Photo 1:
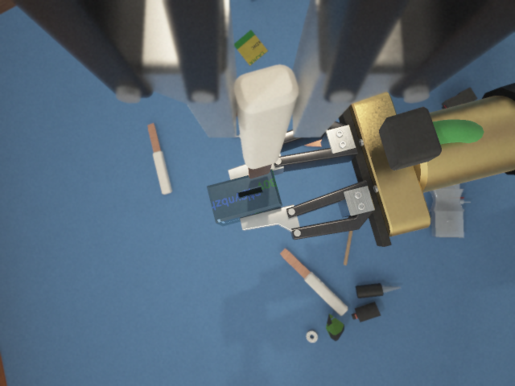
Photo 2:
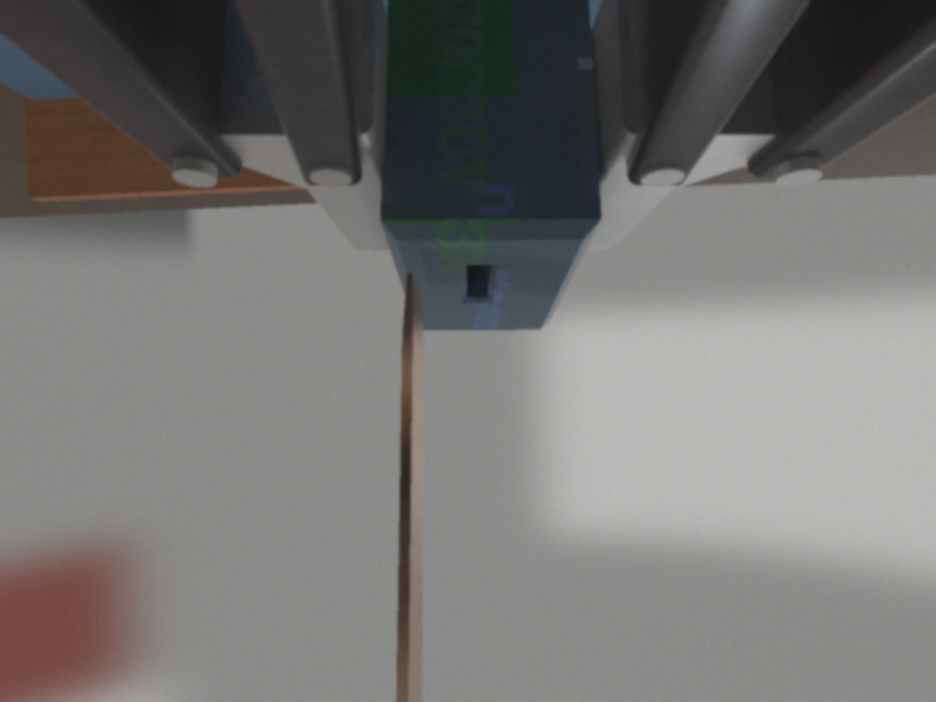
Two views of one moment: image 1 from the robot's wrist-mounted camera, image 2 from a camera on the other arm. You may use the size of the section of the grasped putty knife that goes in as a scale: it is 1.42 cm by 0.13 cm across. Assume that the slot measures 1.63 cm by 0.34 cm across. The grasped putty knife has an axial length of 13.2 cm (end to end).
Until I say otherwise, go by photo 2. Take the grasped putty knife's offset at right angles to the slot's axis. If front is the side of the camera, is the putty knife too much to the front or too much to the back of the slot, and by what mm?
Too much to the front, 8.1 mm.
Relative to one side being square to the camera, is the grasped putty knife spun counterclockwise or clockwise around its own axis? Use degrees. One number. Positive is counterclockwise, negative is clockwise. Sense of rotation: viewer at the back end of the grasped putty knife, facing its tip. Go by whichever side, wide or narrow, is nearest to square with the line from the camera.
6.6
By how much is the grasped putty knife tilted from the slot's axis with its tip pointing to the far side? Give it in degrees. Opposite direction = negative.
-0.7
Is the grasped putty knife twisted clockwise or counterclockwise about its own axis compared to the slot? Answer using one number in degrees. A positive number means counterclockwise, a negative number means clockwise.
1.4
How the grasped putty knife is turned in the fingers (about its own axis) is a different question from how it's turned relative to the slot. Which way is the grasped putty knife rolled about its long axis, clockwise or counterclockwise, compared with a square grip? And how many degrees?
Counterclockwise, 16.3°
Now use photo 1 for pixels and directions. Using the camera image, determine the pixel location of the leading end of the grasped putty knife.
(259, 175)
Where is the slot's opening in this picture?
(250, 191)
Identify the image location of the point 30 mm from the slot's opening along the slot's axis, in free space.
(250, 184)
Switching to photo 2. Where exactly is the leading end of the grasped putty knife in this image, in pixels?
(415, 287)
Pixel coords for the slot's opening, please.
(478, 286)
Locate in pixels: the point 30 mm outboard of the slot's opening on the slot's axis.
(479, 493)
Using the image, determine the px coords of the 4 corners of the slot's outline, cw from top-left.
(466, 266), (491, 266), (487, 302), (466, 302)
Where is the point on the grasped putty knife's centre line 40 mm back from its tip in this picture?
(411, 608)
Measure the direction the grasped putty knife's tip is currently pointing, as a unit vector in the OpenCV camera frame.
[0.00, -0.98, 0.22]
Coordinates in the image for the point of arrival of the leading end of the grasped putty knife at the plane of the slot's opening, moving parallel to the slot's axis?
(415, 266)
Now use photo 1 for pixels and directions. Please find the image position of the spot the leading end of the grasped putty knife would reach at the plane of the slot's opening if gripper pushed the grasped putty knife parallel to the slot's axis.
(259, 176)
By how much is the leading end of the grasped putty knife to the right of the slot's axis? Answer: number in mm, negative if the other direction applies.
5.9
